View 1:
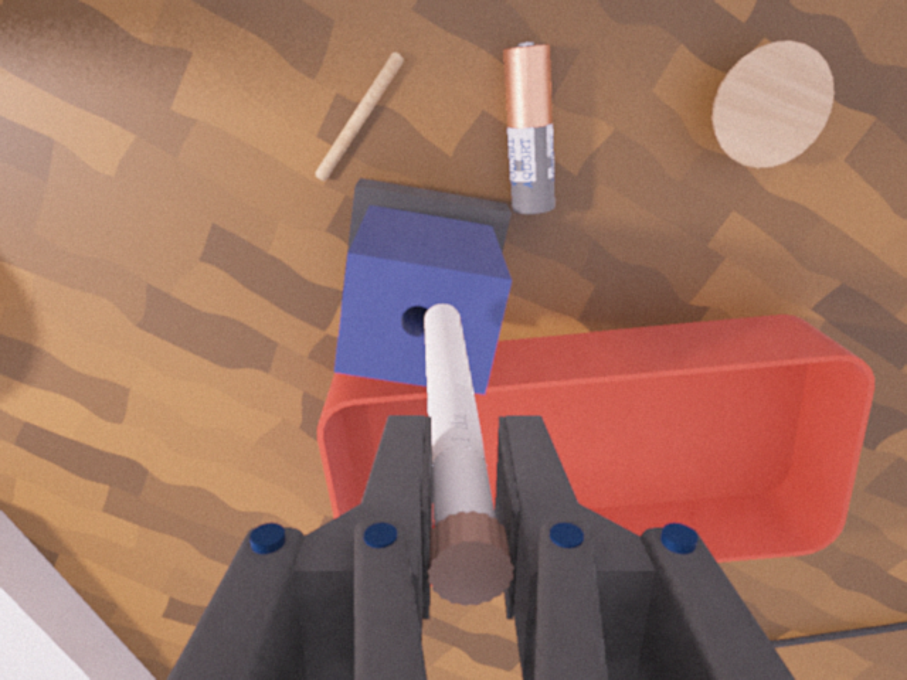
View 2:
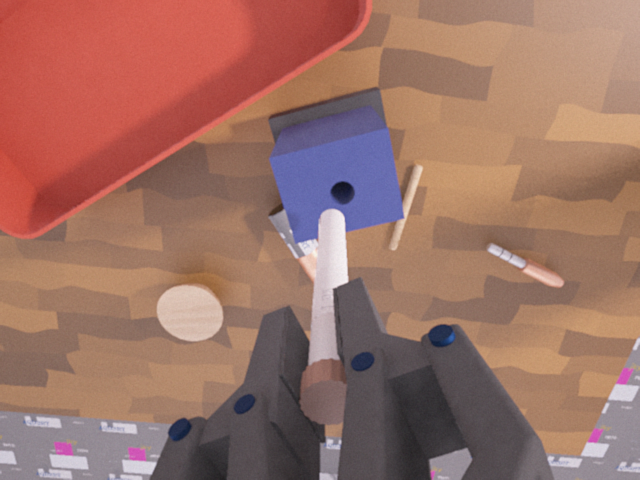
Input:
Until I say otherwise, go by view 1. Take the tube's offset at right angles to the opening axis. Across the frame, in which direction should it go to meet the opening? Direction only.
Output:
left
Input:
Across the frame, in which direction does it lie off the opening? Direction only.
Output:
right
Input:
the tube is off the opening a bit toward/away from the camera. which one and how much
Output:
toward, 5.7 mm
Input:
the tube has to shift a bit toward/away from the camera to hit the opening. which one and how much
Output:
away, 5.7 mm
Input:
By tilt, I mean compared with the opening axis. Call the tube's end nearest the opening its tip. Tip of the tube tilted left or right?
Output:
Left
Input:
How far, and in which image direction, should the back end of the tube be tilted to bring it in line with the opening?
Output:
2° to the left
